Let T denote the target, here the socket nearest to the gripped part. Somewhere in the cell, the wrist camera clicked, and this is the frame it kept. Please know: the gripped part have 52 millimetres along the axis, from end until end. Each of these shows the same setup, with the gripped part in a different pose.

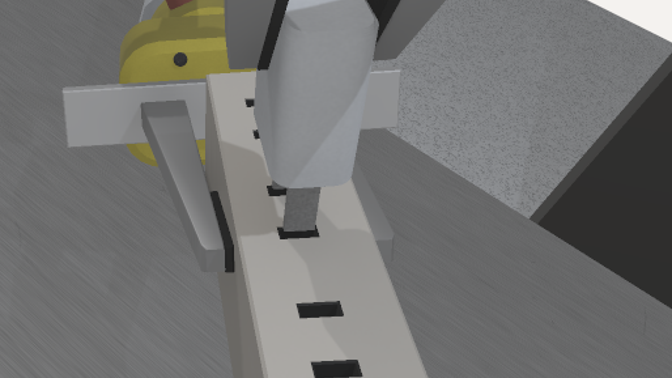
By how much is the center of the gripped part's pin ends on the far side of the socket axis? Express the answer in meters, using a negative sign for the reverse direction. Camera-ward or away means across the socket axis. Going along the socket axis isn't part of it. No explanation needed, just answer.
0.0000
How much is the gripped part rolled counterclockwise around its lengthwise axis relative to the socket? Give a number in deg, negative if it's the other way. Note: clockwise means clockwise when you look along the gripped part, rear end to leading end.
0
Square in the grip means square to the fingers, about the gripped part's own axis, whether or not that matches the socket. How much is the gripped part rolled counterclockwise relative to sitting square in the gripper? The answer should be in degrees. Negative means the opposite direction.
0
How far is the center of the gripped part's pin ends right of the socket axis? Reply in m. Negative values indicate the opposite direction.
0.0000

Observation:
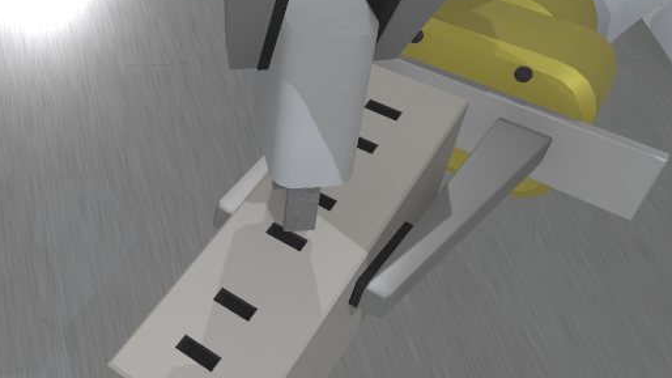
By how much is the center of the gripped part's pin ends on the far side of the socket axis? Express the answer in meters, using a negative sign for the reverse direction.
0.0011
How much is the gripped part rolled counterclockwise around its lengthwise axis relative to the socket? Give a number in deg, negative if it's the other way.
41
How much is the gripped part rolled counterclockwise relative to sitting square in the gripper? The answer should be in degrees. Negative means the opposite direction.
0
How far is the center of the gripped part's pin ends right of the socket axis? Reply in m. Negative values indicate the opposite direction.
-0.0022
